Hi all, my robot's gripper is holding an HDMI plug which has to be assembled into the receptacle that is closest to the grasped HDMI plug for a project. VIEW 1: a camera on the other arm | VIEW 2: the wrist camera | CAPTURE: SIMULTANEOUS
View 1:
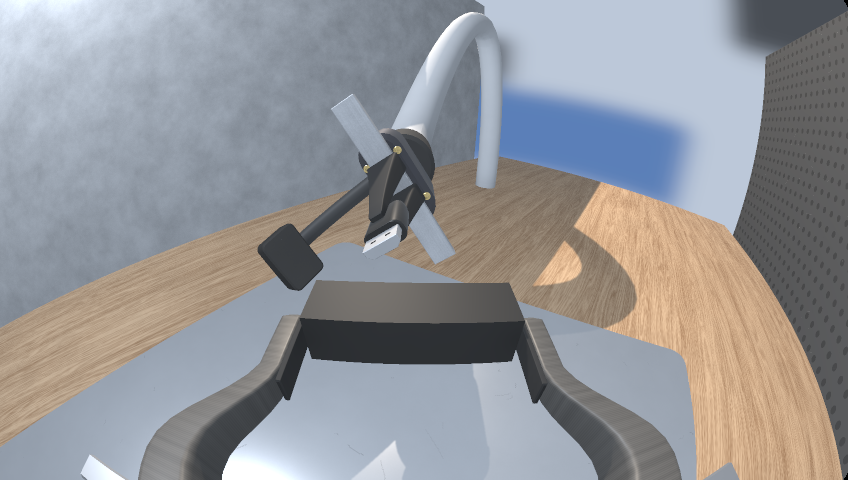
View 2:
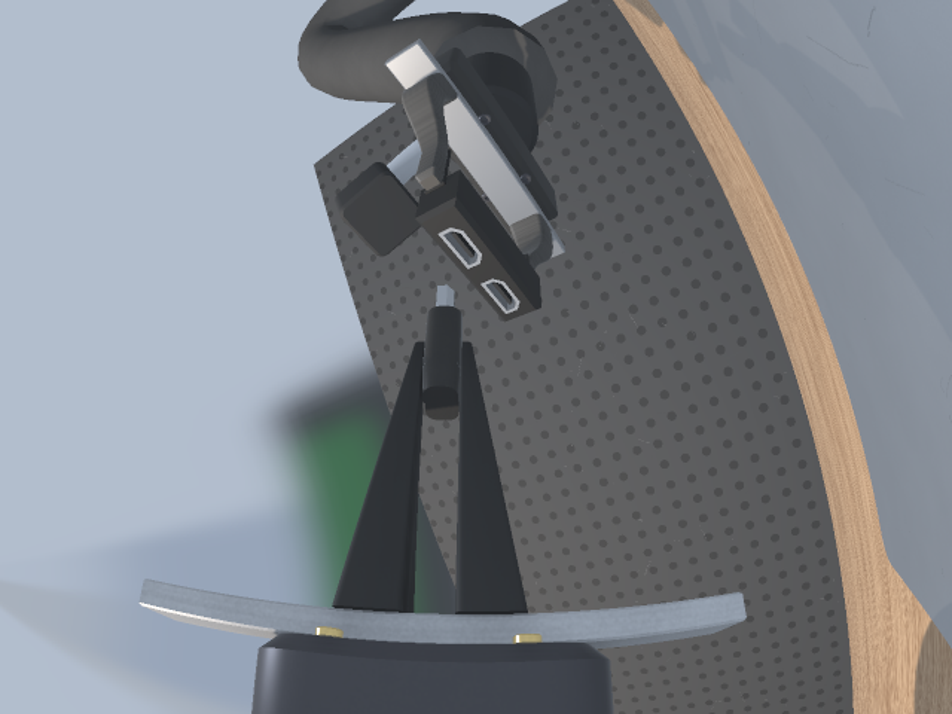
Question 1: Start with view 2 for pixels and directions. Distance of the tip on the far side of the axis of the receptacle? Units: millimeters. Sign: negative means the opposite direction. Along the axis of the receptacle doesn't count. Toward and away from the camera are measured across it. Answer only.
+3.0

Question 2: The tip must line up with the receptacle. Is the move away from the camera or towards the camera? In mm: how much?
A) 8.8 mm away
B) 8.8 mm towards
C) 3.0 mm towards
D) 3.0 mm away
C
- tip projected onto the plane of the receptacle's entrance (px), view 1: (375, 286)

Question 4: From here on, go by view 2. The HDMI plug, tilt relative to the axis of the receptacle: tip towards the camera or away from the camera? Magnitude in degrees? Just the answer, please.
1.0° away
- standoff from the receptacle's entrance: 21.6 mm
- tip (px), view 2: (446, 302)

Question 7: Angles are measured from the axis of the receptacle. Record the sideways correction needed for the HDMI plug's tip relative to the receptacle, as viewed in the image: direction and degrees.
Right, 2.3°

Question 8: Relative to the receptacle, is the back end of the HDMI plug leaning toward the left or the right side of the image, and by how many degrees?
Toward the right side, 2.3 degrees
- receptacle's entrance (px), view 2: (462, 247)
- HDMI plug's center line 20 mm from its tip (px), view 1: (388, 225)
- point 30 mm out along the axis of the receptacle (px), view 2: (456, 318)
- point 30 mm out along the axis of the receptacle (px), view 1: (383, 247)
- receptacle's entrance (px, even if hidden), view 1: (374, 298)
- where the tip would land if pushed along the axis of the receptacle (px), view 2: (452, 253)

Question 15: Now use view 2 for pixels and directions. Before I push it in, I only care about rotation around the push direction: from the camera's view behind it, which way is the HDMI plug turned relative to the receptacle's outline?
Clockwise

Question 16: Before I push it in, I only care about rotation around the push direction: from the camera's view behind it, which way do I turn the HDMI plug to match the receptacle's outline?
Counterclockwise

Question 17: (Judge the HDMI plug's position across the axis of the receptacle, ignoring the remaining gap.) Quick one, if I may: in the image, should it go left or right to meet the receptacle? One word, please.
right

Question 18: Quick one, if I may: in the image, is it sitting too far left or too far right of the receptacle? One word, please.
left
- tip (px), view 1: (382, 248)

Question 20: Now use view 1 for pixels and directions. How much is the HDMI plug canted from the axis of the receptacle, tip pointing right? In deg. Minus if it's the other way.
-1.1

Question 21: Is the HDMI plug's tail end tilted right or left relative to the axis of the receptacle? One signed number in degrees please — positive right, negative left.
+1.1

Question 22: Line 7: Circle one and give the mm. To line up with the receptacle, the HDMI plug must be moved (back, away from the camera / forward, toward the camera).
Back, away from the camera, 4.3 mm

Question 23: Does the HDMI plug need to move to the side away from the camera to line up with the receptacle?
Yes
